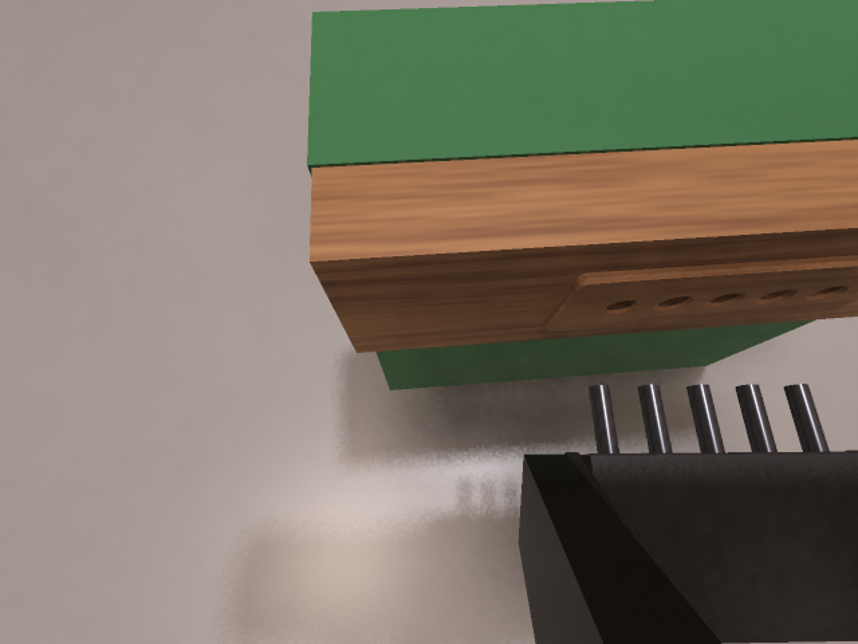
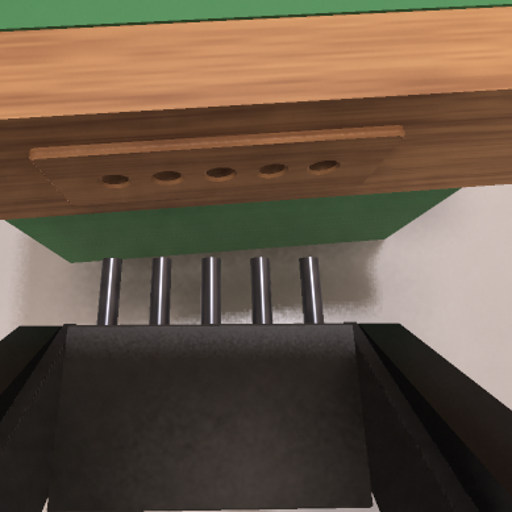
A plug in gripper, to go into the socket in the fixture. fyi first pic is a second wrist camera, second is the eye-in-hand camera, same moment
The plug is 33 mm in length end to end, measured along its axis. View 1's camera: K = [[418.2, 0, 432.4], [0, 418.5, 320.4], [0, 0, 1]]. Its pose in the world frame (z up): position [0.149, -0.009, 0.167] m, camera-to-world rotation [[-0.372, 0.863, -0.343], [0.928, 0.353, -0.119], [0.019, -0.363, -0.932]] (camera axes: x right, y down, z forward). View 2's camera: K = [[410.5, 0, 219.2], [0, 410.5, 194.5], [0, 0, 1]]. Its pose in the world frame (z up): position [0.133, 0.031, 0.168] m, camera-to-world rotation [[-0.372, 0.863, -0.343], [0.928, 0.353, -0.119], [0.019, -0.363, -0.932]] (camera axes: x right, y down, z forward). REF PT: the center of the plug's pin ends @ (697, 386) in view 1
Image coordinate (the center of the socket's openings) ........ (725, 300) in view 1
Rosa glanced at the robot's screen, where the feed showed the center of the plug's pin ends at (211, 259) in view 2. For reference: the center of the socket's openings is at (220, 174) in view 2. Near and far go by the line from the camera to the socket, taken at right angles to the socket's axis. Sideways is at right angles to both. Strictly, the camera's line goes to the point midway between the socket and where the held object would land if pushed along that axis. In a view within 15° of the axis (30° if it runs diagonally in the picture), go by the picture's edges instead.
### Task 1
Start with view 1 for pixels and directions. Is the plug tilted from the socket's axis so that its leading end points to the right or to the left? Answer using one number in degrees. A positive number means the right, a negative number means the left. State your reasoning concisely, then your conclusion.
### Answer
Leading end at (697, 386)
30 mm back along its center line: (748, 606)
If it were straight, that would be at (766, 606)
The difference has a component of 18.8 px to the left
At about 9.01 px/mm, that's 18.8 / 9.01 = 2.1 mm
Its tail end leans asin(2.1 / 30) = 4° that way, so its leading end points to the right
=> 4

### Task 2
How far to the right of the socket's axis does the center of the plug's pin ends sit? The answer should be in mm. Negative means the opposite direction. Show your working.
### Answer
Leading end at (697, 386), socket at (725, 300)
Gap along the axis ≈ 11.0 mm
Pushed straight in, it lands at (677, 322)
Its miss has a component of 52.3 px to the left
Scale that way ≈ 7.36 px/mm
Offset = 52.3 / 7.36 = 7.1 mm
=> -7.1

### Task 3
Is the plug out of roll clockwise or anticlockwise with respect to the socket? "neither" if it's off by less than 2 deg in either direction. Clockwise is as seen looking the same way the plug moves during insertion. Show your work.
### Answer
Across its leading end, its midline runs from (589, 386) to (804, 385)
Matched to the socket, that would run from (589, 386) to (804, 385)
So it's rolled about 0°
=> neither

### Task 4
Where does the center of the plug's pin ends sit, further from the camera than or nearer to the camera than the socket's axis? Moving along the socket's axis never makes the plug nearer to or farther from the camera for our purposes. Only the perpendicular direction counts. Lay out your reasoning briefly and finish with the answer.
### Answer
View 1: leading end at (697, 386), socket at (725, 300)
View 2: leading end at (211, 259), socket at (220, 174)
Let g be the gap along the axis, d the offset away from view 1's camera, and s the offset to the right in view 1
s ≈ -7.1 mm
In view 1 it looks 12.1 mm out along the axis: 0.96 g + 0.29 d + 0.01 s = 12.1
In view 2 it looks -2.7 mm across the axis (right is positive): 0.55 d + 0.83 s = -2.7
Solving: g = 10.9 mm, d = 5.8 mm
=> further
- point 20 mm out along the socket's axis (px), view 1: (775, 437)
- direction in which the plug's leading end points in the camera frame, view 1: [-0.01, -0.94, 0.35]
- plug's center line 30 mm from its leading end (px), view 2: (211, 475)
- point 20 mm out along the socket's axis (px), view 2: (232, 309)
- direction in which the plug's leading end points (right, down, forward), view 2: [-0.01, -0.94, 0.35]
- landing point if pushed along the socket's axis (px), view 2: (206, 196)

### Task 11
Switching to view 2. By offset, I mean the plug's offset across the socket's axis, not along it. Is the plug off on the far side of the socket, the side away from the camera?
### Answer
Yes

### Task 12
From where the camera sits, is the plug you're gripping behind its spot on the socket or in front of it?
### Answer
Behind
